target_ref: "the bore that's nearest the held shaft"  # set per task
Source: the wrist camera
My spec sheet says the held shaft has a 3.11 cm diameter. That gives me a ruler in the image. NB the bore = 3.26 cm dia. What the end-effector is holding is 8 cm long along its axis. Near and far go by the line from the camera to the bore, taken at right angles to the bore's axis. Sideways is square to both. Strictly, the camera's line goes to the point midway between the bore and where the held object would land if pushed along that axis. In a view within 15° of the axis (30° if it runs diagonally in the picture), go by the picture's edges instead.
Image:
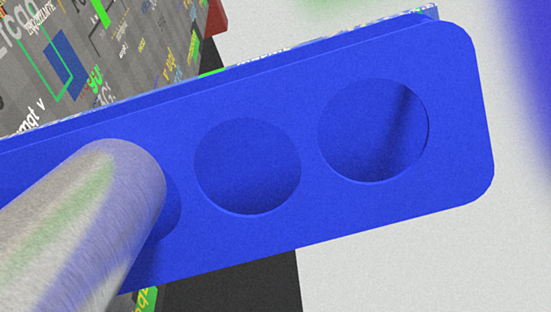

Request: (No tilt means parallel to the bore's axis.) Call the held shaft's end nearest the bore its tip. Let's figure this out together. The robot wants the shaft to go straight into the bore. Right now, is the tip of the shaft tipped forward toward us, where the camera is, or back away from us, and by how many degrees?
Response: Back away from us, 3 degrees.
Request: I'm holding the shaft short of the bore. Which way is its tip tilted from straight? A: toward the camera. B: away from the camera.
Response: B
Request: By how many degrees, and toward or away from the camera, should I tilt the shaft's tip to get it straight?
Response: 3 degrees, toward the camera.
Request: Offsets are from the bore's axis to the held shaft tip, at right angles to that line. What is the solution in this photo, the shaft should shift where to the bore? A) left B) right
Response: B
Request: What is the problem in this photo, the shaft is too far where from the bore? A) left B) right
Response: A
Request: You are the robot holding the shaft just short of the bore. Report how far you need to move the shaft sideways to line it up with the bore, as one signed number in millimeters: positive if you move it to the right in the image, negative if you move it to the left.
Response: +6.1 mm
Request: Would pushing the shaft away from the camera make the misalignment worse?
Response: No
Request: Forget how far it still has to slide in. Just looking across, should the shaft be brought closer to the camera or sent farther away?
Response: farther away
